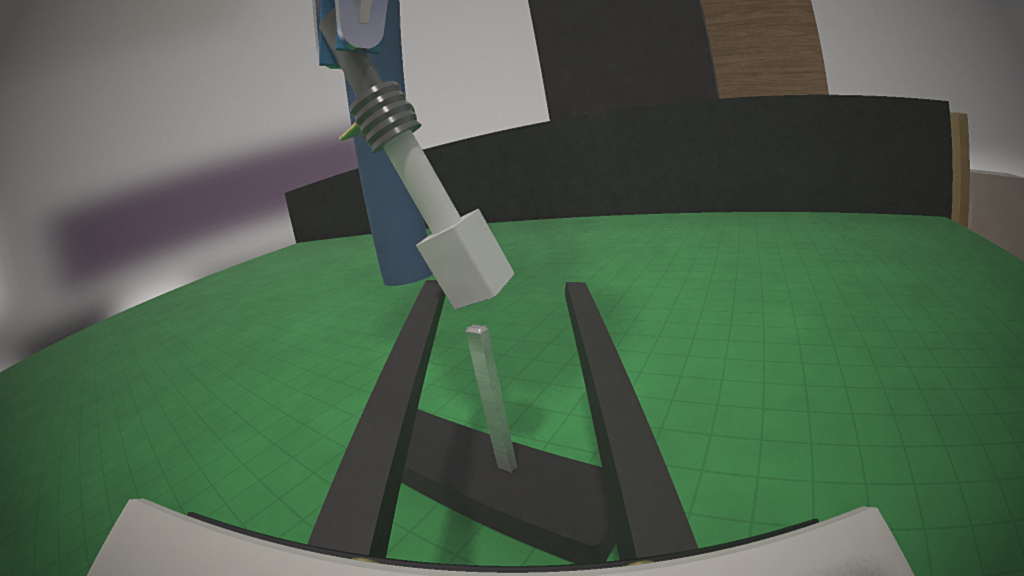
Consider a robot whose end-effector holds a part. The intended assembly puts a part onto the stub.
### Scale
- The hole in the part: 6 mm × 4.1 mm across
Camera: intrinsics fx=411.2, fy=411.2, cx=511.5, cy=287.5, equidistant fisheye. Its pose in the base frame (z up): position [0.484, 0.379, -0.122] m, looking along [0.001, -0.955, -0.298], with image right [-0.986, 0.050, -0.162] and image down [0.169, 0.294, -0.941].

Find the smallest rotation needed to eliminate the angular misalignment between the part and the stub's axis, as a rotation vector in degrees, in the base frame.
[0, -19, 0]
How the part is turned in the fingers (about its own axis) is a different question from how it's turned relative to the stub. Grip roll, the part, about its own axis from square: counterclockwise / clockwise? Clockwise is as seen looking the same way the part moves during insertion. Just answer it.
Counterclockwise
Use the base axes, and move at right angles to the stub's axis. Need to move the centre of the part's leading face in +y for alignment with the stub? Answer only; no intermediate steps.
Yes
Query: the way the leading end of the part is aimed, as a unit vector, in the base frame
[-0.32, -0.01, -0.95]
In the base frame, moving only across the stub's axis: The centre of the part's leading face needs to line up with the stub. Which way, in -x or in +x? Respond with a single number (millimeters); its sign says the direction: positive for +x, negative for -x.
3.6
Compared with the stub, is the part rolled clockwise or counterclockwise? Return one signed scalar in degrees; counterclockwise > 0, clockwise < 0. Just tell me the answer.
8.4
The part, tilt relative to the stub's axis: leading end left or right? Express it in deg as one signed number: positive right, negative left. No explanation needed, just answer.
18.7
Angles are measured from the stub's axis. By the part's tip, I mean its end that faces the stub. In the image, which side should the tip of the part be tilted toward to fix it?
Left
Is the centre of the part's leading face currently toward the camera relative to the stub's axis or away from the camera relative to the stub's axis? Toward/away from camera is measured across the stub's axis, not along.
Away
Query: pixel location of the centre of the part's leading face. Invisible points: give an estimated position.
(484, 291)
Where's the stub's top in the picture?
(476, 326)
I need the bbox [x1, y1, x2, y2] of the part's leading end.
[453, 272, 515, 310]
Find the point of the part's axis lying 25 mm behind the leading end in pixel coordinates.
(444, 221)
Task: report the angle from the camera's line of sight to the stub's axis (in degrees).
68.3
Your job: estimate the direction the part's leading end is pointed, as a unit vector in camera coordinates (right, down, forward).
[0.47, 0.83, 0.29]
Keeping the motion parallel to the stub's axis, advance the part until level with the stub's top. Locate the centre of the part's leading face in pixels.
(488, 310)
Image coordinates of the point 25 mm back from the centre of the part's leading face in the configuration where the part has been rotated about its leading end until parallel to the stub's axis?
(469, 212)
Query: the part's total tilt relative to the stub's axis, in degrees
18.8
